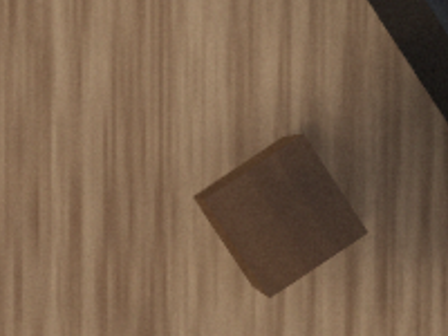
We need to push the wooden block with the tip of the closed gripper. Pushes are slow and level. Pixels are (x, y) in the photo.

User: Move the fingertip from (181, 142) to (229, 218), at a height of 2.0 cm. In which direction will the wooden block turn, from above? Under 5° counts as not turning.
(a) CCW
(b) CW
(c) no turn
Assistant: a

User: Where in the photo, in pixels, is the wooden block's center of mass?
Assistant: (276, 213)

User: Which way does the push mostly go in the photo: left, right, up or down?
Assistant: down
